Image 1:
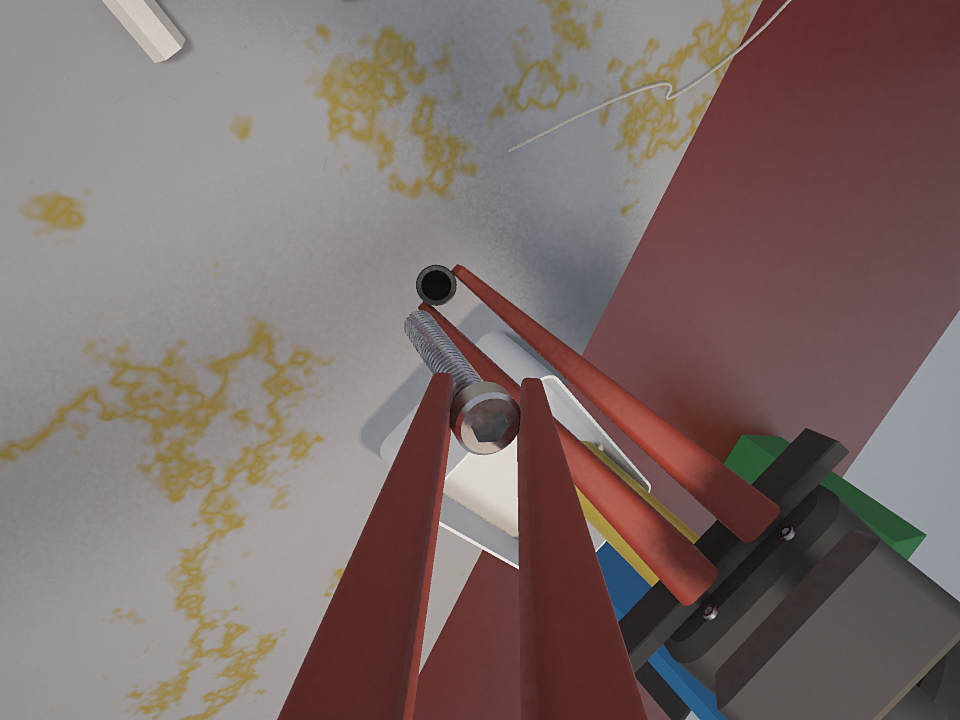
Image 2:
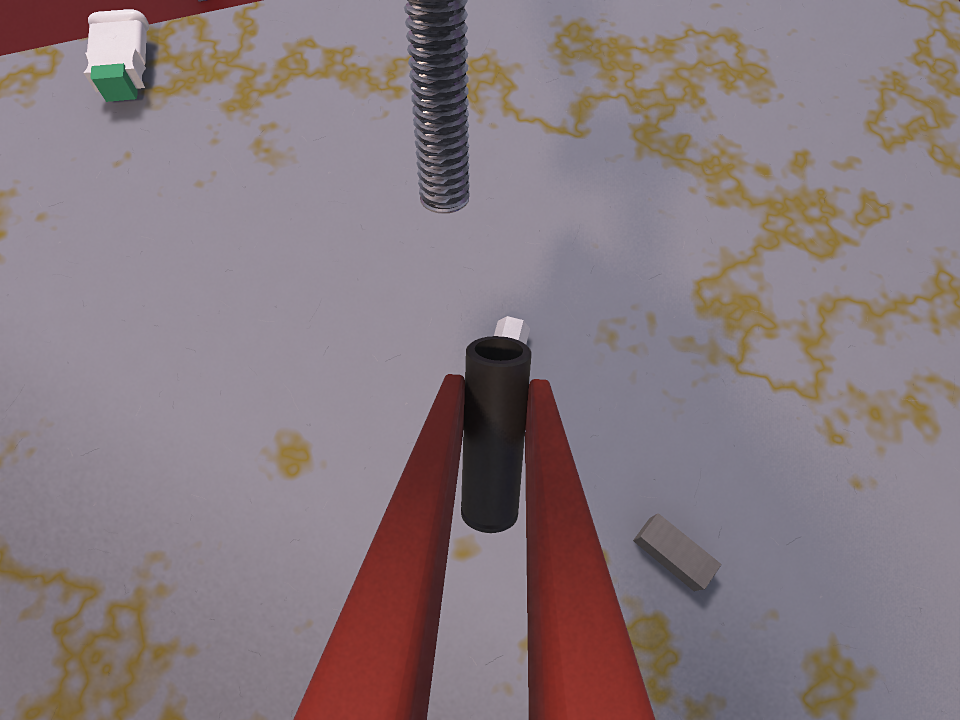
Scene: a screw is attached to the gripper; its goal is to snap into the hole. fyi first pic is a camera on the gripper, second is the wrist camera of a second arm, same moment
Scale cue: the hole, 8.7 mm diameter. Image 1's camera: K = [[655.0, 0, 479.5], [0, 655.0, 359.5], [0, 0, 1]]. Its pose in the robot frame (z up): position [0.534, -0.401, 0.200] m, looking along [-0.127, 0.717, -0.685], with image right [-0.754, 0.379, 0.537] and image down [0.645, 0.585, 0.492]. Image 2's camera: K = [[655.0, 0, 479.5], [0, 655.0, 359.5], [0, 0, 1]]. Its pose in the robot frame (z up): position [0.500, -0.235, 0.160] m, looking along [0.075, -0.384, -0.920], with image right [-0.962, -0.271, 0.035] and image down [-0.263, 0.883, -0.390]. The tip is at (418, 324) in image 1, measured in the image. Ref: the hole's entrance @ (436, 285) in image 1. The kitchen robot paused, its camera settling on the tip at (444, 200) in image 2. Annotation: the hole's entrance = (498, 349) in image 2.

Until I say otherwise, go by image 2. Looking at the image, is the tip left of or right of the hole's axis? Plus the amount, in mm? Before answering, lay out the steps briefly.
Tip at (444, 200), hole at (498, 349)
Gap along the axis ≈ 27.2 mm
Pushed straight in, it lands at (442, 354)
Its miss has a component of 55.8 px left
Scale that way ≈ 5.62 px/mm
Offset = 55.8 / 5.62 = 9.9 mm
Final answer: Left, 9.9 mm
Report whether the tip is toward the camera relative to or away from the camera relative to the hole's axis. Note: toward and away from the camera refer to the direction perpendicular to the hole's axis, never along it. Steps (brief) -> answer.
Tip at (444, 200), hole at (498, 349)
Gap along the axis ≈ 27.2 mm
Pushed straight in, it lands at (442, 354)
Its miss has a component of 6.8 px toward the camera
Scale that way ≈ 2.55 px/mm
Offset = 6.8 / 2.55 = 2.7 mm
Final answer: Toward
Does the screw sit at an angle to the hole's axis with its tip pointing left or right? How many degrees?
Right, 2 degrees
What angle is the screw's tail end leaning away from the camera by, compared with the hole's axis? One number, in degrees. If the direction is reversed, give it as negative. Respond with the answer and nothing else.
-21
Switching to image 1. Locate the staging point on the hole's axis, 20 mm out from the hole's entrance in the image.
(435, 286)
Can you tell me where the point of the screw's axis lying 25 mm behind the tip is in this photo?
(444, 361)
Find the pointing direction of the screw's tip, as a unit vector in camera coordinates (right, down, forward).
[-0.31, -0.37, 0.88]
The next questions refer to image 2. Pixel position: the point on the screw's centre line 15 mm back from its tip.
(440, 109)
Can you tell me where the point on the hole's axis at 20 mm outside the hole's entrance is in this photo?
(505, 241)
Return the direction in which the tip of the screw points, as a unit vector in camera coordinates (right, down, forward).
[0.00, 0.66, 0.75]
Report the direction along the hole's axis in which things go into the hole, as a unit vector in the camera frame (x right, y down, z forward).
[-0.04, 0.88, 0.46]
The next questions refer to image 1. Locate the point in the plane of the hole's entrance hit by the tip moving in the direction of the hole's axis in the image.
(421, 317)
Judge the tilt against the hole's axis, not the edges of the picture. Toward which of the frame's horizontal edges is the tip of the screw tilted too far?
Toward the top edge
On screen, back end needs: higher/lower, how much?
Higher, 15°
